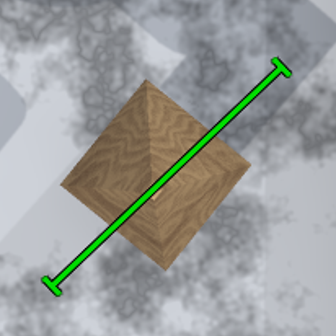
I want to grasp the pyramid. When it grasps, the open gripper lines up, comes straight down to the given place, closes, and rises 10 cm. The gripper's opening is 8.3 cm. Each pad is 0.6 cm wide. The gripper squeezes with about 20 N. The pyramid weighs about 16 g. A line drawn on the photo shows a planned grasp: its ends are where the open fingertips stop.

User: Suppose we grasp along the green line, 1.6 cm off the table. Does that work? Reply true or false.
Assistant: true
